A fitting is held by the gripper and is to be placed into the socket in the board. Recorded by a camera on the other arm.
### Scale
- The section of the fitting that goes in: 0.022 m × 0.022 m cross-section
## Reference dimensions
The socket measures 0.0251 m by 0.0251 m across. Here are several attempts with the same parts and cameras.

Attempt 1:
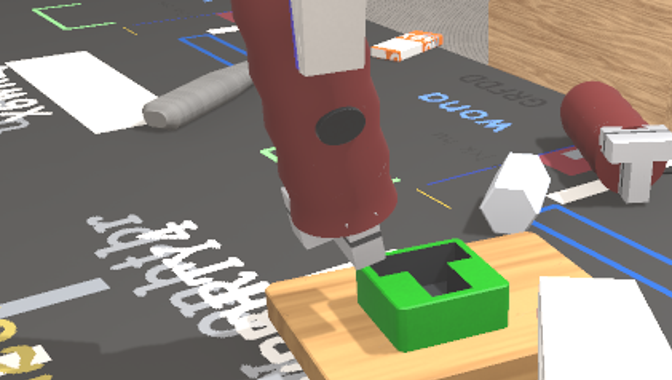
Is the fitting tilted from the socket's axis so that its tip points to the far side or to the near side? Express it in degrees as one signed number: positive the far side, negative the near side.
13

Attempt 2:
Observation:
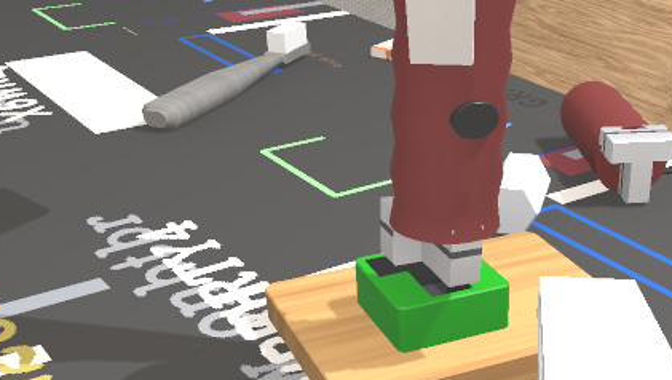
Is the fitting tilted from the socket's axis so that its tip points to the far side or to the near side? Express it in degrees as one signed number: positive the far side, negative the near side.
0
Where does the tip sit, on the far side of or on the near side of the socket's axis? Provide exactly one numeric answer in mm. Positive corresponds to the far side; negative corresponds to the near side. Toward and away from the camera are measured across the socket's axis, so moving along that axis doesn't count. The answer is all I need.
-11.6
